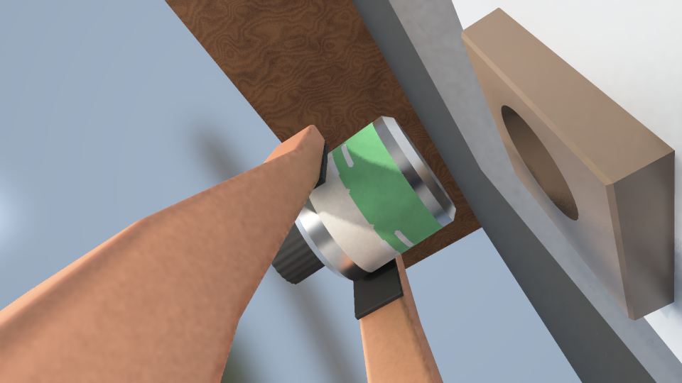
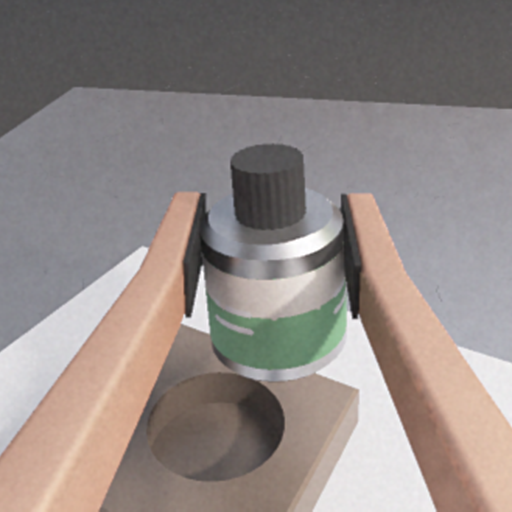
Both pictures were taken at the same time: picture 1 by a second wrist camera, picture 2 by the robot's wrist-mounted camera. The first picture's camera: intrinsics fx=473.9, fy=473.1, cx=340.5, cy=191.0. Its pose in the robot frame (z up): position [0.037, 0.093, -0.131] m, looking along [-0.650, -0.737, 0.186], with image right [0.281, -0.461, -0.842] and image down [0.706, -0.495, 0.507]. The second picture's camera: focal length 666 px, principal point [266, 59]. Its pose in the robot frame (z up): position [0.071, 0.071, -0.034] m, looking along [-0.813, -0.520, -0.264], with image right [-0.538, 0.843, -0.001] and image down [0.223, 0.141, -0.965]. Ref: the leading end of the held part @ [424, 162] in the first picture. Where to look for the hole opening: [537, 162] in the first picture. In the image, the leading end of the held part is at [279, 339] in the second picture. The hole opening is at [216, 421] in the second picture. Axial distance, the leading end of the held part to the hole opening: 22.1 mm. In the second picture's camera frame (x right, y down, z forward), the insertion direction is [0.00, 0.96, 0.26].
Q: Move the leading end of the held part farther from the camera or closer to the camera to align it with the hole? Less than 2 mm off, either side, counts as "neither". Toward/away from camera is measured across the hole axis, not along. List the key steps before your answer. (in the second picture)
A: The second picture: leading end at [279, 339], hole at [216, 421]
The first picture: leading end at [424, 162], hole at [537, 162]
Let g be the gap along the axis, d the offset away from the second picture's camera, and s the offset to the right in the second picture
s ≈ 14.1 mm
In the second picture it looks 14.8 mm out along the axis: 0.72 g + 0.69 d - 0.04 s = 14.8
In the first picture it looks 20.6 mm out along the axis: 0.98 g + 0.17 d - 0.07 s = 20.6
Solving: g = 22.2 mm, d = -0.9 mm
=> neither
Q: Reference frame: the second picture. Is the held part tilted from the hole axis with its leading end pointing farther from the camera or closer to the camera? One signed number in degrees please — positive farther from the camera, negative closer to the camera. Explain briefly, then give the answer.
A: Leading end at [279, 339]
30 mm back along its center line: [270, 214]
If it were straight, that would be at [279, 214]
The difference has a component of 0.4 px farther from the camera
At about 2.39 px/mm, that's 0.4 / 2.39 = 0.2 mm
Its back end leans asin(0.2 / 30) = 0° that way
=> 0
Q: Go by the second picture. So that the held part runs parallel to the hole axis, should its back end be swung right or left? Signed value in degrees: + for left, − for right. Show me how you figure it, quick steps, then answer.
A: Leading end at [279, 339]
30 mm back along its center line: [270, 214]
If it were straight, that would be at [279, 214]
The difference has a component of 9.1 px left
At about 4.88 px/mm, that's 9.1 / 4.88 = 1.9 mm
Its back end leans asin(1.9 / 30) = 4° that way, so its leading end points right
=> -4
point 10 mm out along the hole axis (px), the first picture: [498, 184]
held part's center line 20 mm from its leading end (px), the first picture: [355, 209]
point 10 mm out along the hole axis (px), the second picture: [215, 384]
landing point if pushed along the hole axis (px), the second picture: [278, 423]
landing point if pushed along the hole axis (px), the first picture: [511, 111]
